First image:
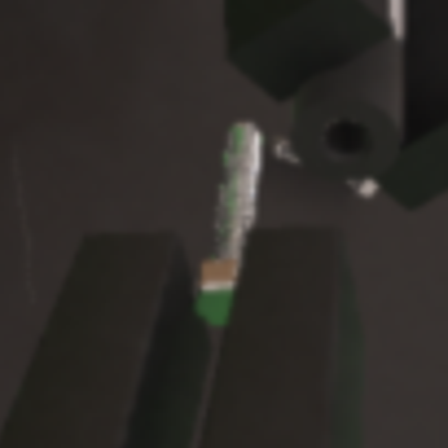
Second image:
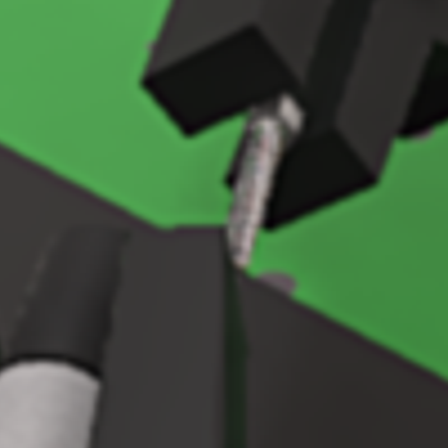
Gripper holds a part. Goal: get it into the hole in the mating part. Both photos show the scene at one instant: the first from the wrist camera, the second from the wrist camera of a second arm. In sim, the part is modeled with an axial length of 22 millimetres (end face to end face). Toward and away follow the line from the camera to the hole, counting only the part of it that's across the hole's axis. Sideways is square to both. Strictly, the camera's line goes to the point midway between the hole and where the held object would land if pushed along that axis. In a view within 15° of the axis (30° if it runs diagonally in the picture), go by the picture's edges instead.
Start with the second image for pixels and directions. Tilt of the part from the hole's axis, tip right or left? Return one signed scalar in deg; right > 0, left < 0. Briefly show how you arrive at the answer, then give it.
Tip at (229, 271)
20 mm back along its center line: (270, 124)
If it were straight, that would be at (270, 124)
The difference has a component of 0.0 px left
At about 10.64 px/mm, that's 0.0 / 10.64 = 0.0 mm
Its tail end leans asin(0.0 / 20) = 0° that way
=> 0

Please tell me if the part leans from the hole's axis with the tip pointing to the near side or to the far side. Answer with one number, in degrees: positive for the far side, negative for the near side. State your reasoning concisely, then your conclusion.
Tip at (229, 271)
20 mm back along its center line: (270, 124)
If it were straight, that would be at (270, 124)
The difference has a component of 0.0 px to the far side
At about 7.95 px/mm, that's 0.0 / 7.95 = 0.0 mm
Its tail end leans asin(0.0 / 20) = 0° that way
=> 0
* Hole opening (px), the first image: (345, 141)
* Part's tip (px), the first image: (244, 135)
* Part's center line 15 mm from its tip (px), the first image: (230, 248)
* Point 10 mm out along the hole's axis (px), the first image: (342, 211)
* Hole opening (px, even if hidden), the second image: (106, 269)
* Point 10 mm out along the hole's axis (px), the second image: (134, 190)
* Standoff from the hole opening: 4.7 mm
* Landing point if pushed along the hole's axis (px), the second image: (218, 310)
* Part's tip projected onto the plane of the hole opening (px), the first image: (248, 103)

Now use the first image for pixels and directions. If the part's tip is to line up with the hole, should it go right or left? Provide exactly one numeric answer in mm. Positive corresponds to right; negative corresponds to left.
9.2

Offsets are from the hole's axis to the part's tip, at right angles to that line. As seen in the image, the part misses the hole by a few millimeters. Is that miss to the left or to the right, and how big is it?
To the left, 9.2 mm
